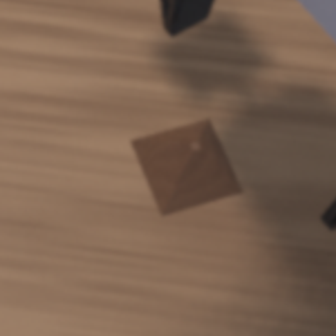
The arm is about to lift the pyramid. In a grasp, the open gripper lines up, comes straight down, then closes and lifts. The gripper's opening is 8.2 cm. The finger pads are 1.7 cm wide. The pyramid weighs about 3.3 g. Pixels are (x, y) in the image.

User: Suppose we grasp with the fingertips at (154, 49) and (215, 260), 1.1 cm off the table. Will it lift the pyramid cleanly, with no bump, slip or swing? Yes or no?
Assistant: No
